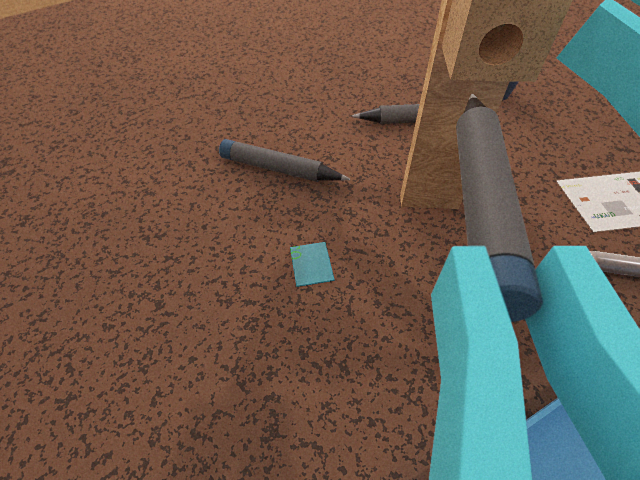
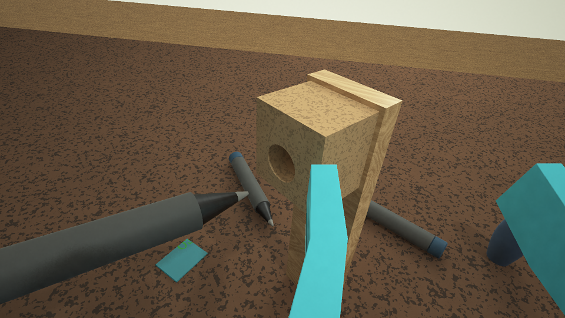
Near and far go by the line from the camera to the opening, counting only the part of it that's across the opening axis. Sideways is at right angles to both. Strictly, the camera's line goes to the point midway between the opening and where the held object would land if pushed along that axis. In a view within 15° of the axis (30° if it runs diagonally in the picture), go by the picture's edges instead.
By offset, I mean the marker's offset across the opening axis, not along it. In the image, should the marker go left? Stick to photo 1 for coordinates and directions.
No
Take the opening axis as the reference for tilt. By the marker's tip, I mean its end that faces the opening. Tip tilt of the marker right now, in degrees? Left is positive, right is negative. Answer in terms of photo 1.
-3°
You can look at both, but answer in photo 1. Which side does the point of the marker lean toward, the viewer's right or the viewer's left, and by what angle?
The viewer's right, 3°
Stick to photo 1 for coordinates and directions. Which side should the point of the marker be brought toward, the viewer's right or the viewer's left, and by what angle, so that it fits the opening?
The viewer's left, 3°
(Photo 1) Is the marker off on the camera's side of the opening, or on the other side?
the other side
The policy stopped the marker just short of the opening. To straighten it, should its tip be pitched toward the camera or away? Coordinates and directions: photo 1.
Its tip should be pitched toward the camera.
